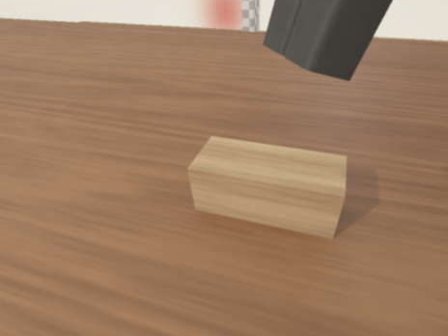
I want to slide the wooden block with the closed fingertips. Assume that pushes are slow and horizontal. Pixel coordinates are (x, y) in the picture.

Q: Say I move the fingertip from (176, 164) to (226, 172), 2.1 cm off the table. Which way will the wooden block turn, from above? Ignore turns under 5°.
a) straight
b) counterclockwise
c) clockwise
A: a
